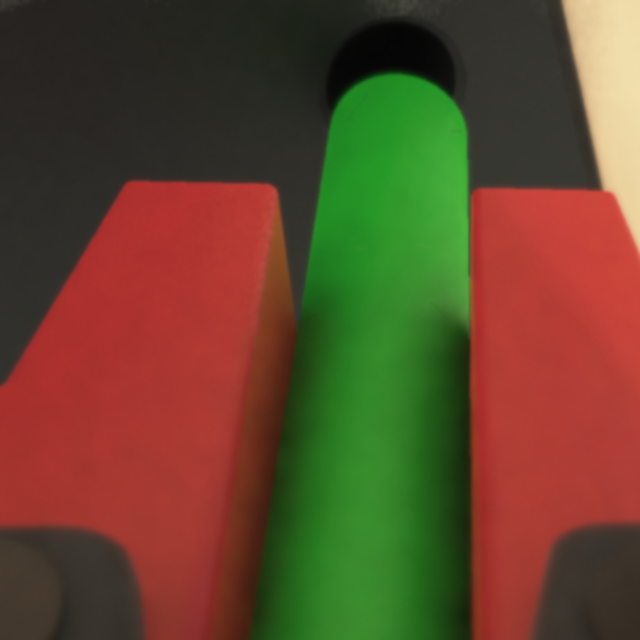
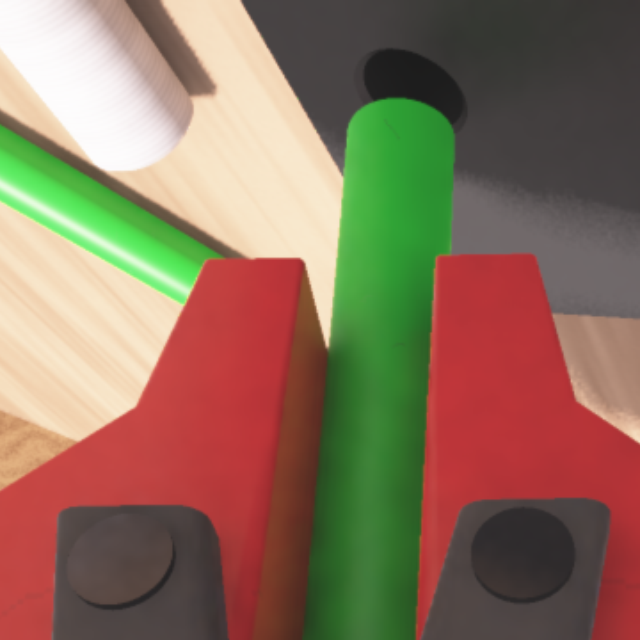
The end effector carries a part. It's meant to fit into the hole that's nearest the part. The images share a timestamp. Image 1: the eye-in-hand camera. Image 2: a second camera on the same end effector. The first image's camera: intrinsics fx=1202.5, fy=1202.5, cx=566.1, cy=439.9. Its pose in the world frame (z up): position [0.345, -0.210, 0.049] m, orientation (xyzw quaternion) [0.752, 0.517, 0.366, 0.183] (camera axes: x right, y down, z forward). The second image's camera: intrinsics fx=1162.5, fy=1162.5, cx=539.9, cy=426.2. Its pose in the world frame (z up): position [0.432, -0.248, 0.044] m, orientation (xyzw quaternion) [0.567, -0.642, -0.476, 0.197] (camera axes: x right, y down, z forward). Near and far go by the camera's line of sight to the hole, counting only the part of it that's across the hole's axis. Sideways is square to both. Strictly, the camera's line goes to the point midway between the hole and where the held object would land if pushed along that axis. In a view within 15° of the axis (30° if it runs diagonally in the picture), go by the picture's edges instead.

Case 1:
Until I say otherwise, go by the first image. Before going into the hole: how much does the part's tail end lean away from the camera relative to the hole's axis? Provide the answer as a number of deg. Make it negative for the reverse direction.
-8
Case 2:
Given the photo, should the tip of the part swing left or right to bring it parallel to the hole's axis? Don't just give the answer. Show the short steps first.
Tip at (399, 137)
30 mm back along its center line: (370, 542)
If it were straight, that would be at (610, 521)
The difference has a component of 213.8 px left
At about 26.83 px/mm, that's 213.8 / 26.83 = 8.0 mm
Its tail end leans asin(8.0 / 30) = 15° that way, so its tip points right
Answer: Left
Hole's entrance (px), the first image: (394, 89)
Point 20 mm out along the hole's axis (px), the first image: (509, 289)
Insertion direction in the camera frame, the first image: [-0.36, -0.65, 0.67]
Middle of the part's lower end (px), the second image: (401, 137)
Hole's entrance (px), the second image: (410, 96)
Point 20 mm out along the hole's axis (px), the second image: (305, 314)
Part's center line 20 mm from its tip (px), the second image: (386, 382)
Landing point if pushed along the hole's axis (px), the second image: (422, 93)
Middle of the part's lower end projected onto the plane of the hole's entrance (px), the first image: (378, 100)
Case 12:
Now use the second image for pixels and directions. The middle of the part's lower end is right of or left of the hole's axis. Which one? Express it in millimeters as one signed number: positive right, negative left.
0.6
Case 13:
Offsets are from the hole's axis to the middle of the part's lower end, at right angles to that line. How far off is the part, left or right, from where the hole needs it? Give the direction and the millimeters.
0.6 mm right
